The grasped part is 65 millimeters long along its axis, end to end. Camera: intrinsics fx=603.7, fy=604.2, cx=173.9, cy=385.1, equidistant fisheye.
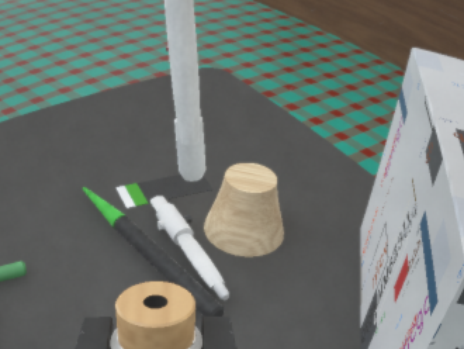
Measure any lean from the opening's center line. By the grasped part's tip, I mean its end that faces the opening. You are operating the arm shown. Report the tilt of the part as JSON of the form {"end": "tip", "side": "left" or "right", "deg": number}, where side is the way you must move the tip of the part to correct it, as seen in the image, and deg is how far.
{"end": "tip", "side": "left", "deg": 5}
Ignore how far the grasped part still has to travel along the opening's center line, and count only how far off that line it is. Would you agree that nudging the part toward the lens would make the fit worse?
Yes
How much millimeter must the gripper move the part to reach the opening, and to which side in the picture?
6.2 mm to the left
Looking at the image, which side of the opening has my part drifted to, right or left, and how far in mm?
Right, 6.2 mm
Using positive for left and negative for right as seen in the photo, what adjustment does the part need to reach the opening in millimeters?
+6.2 mm
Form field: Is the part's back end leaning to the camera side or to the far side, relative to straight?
The back end leans 2° to the camera side.
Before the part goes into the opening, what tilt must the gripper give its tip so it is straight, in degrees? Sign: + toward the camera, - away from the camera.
+2°
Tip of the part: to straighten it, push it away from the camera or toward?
Toward
